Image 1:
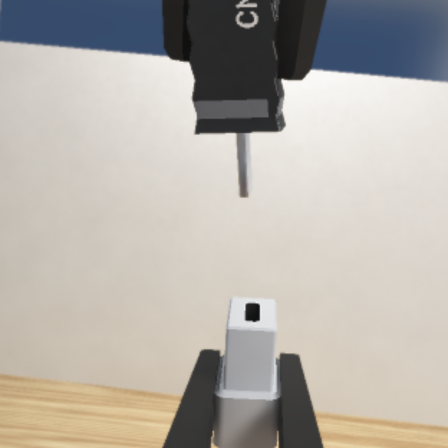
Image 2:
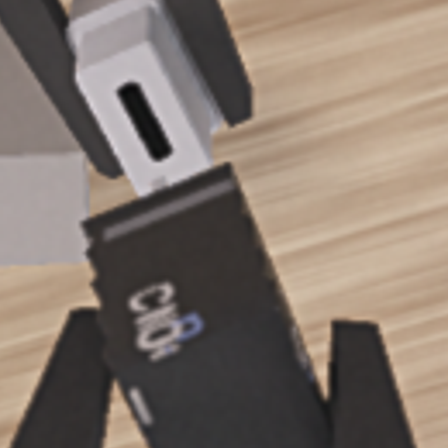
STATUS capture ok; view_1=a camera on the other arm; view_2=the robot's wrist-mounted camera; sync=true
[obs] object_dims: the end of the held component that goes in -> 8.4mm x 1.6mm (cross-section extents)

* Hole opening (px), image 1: [252, 311]
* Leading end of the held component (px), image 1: [246, 194]
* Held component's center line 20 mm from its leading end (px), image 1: [239, 76]
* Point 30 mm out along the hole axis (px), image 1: [261, 148]
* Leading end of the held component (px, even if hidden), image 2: [172, 213]
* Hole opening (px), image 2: [145, 121]
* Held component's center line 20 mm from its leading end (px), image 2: [202, 315]
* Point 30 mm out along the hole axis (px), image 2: [142, 249]
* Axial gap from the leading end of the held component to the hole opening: 21.5 mm
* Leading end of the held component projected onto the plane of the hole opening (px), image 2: [171, 125]
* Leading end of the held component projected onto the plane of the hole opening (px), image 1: [240, 308]

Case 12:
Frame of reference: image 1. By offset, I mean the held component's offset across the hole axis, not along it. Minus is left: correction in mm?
2.3 mm

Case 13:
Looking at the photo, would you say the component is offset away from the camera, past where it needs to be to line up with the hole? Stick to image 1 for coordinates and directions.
Yes

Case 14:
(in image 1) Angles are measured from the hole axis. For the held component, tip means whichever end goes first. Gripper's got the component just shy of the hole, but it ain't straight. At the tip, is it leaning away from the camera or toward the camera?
Toward

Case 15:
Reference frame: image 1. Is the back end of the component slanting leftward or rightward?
It slants leftward.

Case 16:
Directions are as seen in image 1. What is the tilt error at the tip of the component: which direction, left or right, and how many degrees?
Right, 6°

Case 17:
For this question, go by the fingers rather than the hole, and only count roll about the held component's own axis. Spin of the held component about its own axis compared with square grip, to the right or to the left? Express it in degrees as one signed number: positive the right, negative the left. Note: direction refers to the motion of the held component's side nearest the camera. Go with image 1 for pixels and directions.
23
